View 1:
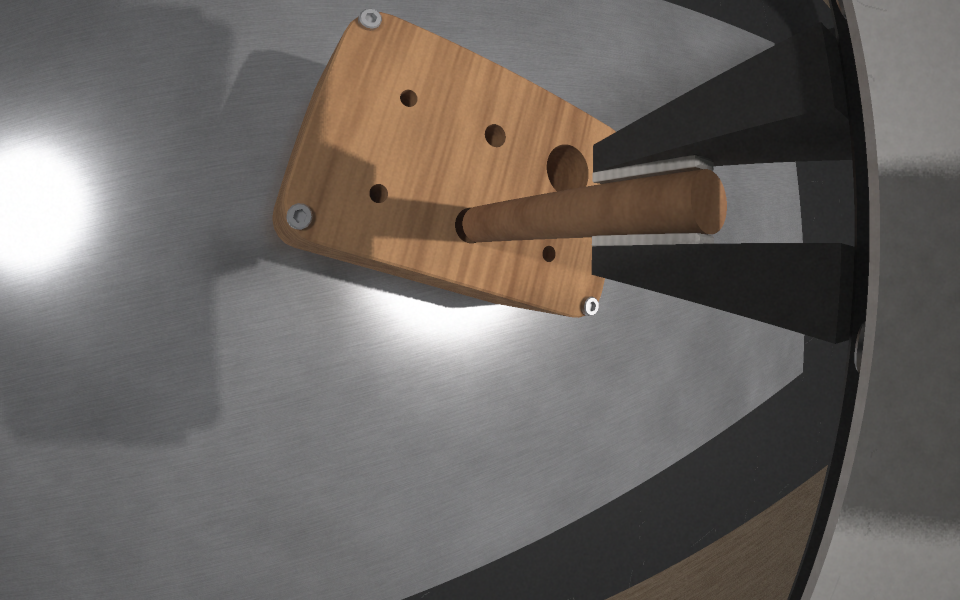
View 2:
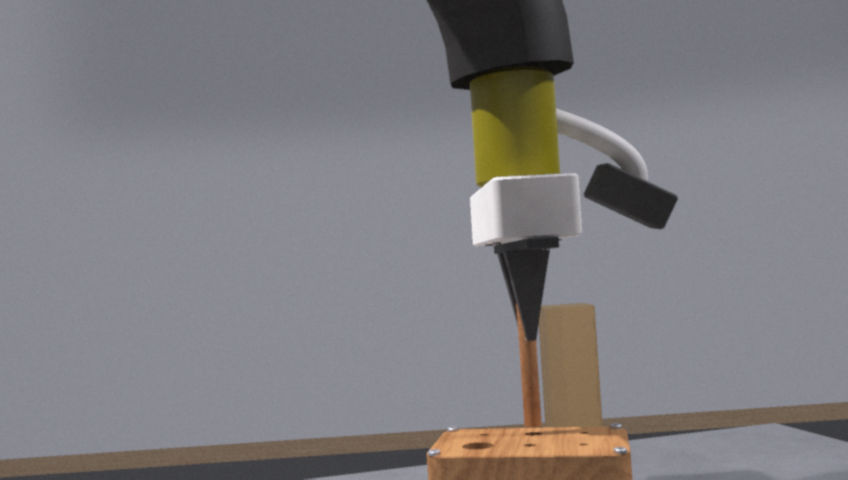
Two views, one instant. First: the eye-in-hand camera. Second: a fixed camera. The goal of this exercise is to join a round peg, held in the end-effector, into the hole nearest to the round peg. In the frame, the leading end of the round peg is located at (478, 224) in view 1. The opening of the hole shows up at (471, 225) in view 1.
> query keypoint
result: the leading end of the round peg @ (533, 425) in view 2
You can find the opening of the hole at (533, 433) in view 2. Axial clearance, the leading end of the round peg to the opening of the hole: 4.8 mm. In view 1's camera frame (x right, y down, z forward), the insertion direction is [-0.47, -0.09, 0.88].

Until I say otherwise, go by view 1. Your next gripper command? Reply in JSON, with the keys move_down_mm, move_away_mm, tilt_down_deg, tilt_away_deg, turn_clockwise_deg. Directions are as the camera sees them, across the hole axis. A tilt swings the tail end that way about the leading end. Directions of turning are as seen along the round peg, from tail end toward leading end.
{"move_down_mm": 0.1, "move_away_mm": 0.0, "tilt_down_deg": 0, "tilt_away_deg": 0, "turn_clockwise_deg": 0}
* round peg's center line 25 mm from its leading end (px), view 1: (526, 218)
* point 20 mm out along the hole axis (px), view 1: (506, 221)
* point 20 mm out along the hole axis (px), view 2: (531, 400)
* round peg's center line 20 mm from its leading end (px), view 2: (530, 392)
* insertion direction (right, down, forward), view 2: [0.06, 1.00, -0.03]
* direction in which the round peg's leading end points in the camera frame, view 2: [0.06, 1.00, -0.03]
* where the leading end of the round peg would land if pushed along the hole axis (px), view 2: (533, 433)
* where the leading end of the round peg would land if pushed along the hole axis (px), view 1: (471, 225)
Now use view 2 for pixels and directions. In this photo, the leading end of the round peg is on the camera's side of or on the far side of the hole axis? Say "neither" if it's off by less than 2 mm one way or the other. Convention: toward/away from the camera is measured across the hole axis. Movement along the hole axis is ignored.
neither
